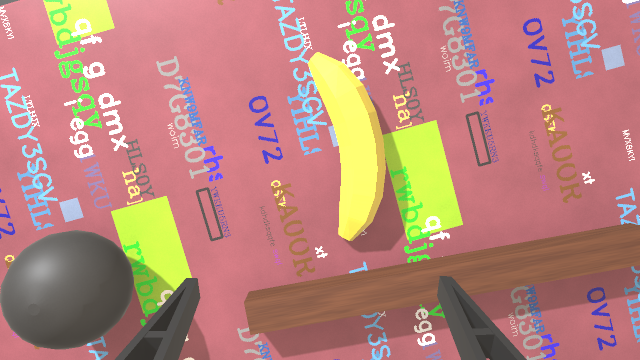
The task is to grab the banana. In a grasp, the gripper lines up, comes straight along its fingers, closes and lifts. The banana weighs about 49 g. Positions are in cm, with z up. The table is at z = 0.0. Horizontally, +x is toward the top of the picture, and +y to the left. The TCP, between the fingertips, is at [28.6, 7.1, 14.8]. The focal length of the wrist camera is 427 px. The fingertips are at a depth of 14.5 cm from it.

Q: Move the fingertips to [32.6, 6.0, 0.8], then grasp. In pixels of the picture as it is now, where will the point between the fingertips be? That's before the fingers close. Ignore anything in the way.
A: [334, 159]

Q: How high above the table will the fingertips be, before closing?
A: 0.8 cm

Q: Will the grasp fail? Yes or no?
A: No
